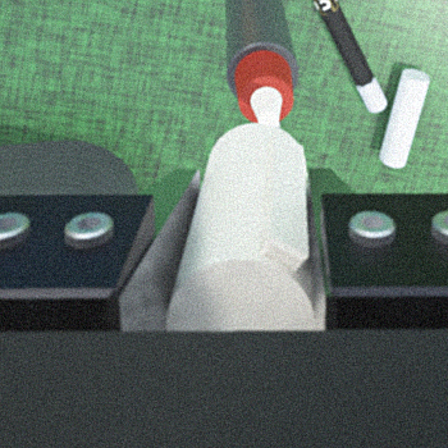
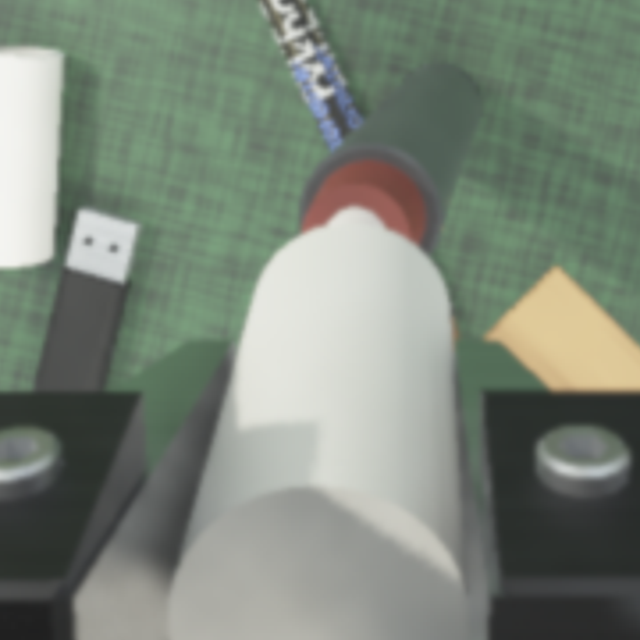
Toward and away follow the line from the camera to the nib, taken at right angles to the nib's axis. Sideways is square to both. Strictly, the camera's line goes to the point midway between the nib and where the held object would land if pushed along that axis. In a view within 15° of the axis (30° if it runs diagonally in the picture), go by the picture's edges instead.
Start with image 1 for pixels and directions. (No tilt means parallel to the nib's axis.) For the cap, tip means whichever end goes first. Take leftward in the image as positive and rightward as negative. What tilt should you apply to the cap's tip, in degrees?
4.7°
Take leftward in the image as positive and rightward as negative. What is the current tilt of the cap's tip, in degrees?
-4.7°
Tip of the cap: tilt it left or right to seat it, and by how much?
Left by 4.7°
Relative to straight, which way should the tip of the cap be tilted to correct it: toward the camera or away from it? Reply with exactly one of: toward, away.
toward
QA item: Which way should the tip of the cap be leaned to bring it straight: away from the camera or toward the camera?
The tip should be leaned 9.6° toward the camera.
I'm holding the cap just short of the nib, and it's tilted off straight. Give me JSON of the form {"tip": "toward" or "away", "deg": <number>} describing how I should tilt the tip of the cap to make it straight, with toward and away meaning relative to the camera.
{"tip": "toward", "deg": 9.6}
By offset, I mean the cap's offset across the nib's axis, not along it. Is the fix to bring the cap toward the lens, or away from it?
Away from the lens, 1.2 mm.
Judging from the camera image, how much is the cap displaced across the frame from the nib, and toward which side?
3.1 mm toward the left
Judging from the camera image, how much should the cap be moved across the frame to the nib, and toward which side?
3.1 mm toward the right
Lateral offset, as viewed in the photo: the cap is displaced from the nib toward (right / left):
Left
